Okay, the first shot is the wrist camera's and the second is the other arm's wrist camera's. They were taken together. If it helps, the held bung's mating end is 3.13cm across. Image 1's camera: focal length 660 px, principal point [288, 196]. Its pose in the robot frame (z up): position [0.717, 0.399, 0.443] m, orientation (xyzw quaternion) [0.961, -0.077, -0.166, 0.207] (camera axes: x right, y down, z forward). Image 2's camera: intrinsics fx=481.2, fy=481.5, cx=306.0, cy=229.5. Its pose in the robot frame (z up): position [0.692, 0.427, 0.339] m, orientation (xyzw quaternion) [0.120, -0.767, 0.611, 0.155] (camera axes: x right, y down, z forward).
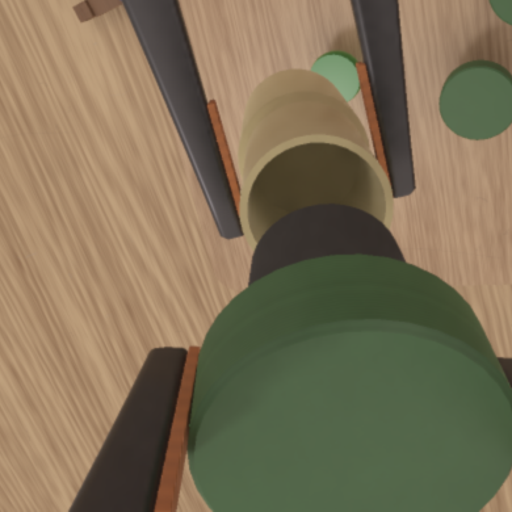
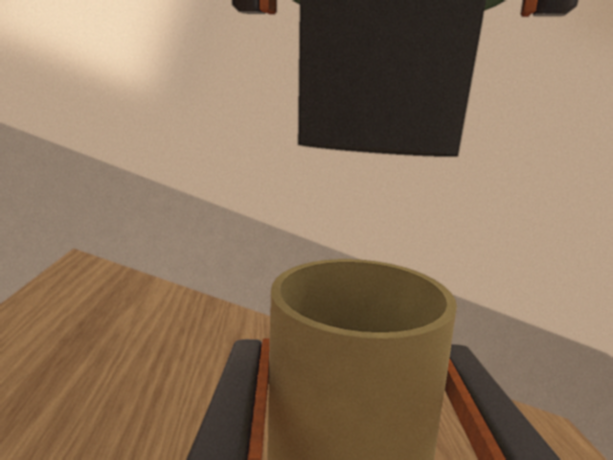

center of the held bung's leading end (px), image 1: [326, 270]
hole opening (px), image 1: [316, 210]
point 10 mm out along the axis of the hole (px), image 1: [320, 225]
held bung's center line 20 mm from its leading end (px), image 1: [336, 338]
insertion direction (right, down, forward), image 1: [-0.03, -0.30, 0.95]
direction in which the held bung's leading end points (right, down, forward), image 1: [-0.04, -0.46, 0.89]
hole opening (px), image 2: [362, 291]
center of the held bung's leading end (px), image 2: [376, 151]
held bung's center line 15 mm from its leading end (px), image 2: [384, 65]
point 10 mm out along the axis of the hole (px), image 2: [366, 241]
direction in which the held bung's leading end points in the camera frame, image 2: [-0.08, 0.99, 0.14]
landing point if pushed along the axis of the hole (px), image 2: [364, 285]
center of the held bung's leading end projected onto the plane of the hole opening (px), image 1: [315, 223]
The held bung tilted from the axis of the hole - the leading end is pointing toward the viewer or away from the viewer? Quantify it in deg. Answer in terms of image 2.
toward, 9.7°
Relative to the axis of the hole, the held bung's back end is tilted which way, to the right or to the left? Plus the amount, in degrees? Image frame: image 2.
right, 0.6°
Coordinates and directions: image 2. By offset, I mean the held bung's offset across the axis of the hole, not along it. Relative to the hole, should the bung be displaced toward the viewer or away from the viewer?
Toward the viewer
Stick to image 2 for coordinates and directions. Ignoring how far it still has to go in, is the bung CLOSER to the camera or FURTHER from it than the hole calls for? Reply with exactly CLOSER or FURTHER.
FURTHER
